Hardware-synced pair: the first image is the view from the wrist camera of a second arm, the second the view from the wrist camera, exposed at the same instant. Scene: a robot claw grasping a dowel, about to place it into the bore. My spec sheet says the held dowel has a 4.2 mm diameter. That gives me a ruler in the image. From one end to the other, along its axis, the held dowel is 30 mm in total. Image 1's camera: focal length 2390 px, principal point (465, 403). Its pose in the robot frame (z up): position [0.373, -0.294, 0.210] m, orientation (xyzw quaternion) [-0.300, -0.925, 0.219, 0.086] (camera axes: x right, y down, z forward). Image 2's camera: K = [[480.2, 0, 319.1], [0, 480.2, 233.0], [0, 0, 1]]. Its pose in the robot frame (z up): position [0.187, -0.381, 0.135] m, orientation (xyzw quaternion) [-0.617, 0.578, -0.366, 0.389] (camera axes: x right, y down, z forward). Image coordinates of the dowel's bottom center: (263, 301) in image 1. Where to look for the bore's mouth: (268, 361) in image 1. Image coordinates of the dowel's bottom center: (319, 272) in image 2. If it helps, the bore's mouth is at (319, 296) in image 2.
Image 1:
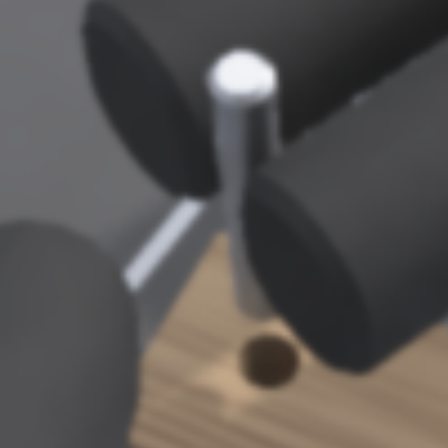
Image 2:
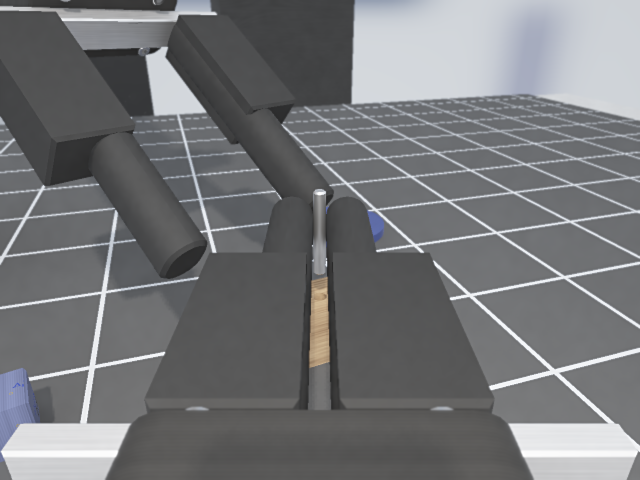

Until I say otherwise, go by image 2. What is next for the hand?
It's lined up and straight, so slide it straight in.
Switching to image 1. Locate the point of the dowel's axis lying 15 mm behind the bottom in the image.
(252, 195)
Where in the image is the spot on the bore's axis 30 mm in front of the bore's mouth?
(248, 152)
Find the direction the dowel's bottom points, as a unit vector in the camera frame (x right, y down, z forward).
[-0.03, 0.45, 0.89]
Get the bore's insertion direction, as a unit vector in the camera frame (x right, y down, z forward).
[-0.03, 0.46, 0.89]
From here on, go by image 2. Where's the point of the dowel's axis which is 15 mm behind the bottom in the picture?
(319, 233)
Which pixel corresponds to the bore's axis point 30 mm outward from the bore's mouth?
(319, 218)
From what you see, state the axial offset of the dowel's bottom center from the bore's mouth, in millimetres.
9.7
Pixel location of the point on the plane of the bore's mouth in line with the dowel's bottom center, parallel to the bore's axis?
(319, 296)
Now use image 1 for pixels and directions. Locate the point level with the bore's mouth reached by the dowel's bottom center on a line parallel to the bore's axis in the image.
(269, 361)
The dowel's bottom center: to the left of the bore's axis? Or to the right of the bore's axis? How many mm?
0.0 mm
